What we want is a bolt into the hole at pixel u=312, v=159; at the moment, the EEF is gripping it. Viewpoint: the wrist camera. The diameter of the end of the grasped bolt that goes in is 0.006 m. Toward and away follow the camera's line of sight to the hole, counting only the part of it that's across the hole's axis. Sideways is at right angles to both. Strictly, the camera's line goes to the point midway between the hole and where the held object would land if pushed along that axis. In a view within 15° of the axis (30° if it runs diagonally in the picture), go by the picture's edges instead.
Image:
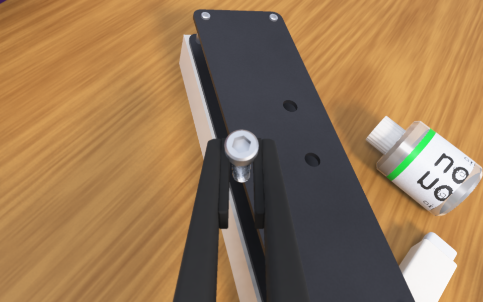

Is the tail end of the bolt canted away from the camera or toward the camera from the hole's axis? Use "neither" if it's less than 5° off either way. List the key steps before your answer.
Lower end at [241, 174]
20 mm back along its center line: [241, 152]
If it were straight, that would be at [257, 139]
The difference has a component of 17.1 px toward the camera
At about 2.75 px/mm, that's 17.1 / 2.75 = 6.2 mm
Its tail end leans asin(6.2 / 20) = 18° that way, so its lower end points away from the camera
So: Toward
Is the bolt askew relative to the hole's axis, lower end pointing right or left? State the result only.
Right
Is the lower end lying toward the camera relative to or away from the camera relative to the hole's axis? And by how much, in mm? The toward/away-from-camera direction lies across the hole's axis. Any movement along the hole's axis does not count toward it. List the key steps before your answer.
Lower end at [241, 174], hole at [312, 159]
Gap along the axis ≈ 10.7 mm
Pushed straight in, it lands at [234, 189]
Its miss has a component of 65.9 px toward the camera
Scale that way ≈ 2.17 px/mm
Offset = 65.9 / 2.17 = 30.4 mm
So: Toward, 30.4 mm
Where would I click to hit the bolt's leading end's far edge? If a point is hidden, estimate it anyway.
[245, 167]
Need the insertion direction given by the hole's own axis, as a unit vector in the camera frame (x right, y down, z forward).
[-0.24, 0.55, 0.80]
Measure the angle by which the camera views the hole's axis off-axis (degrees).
41°
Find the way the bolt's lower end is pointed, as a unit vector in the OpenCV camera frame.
[0.00, 0.37, 0.93]
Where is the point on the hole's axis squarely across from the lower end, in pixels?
[323, 144]
